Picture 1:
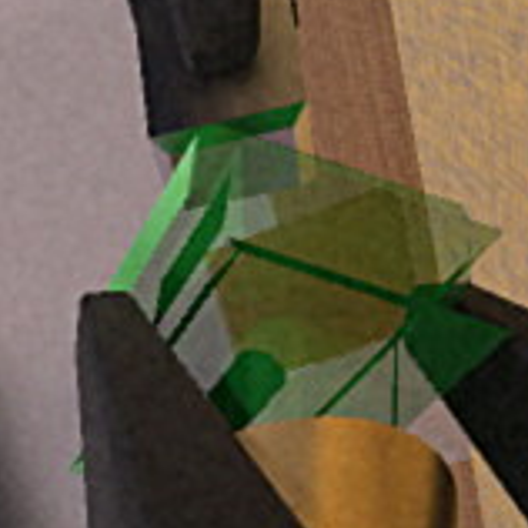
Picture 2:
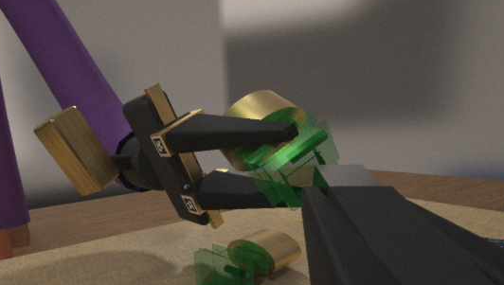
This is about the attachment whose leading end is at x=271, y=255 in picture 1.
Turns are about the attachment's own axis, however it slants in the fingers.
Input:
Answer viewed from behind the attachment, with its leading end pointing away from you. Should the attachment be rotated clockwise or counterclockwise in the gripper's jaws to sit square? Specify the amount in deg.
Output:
Counterclockwise, 13 deg
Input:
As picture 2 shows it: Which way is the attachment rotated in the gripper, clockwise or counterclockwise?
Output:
Counterclockwise
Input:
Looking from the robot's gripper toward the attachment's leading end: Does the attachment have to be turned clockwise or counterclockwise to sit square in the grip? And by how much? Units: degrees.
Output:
Counterclockwise, 13 deg
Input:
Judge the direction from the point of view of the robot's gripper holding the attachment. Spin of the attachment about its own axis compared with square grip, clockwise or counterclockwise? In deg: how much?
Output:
Clockwise, 13 deg
